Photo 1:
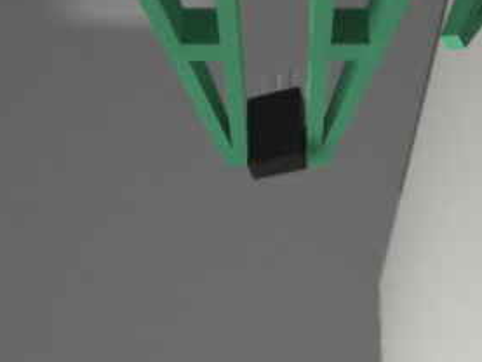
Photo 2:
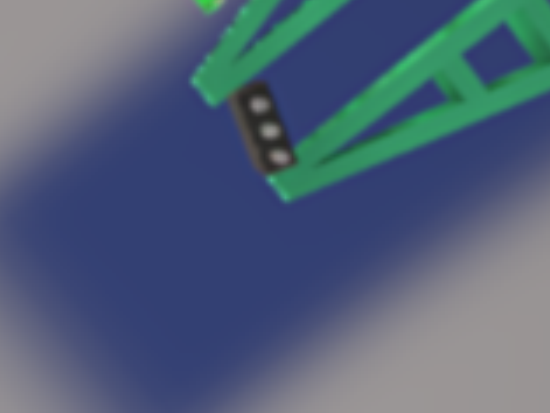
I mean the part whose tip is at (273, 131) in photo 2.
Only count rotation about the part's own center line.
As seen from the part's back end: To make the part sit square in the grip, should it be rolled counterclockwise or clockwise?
Clockwise

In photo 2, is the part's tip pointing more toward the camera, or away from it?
Toward

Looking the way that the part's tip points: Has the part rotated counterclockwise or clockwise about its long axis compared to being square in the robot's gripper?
Counterclockwise
